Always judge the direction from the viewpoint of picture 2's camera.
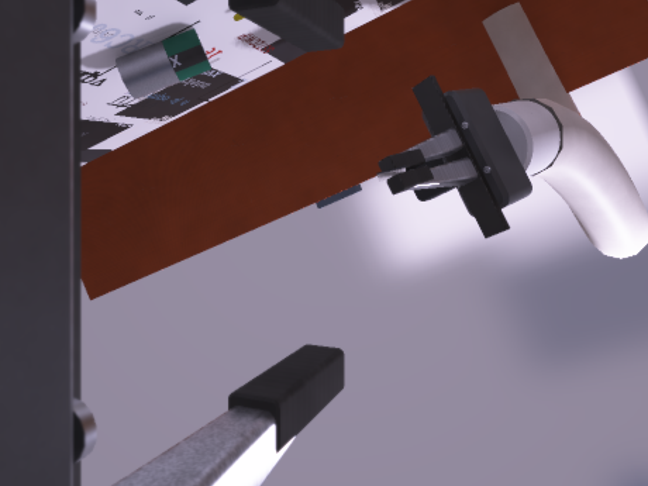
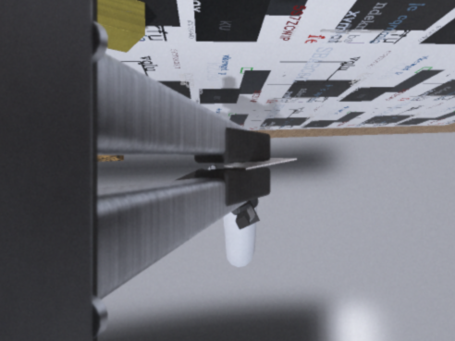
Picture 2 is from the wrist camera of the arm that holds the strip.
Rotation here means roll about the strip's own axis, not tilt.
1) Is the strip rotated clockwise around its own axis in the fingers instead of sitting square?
no
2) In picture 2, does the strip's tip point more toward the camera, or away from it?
away
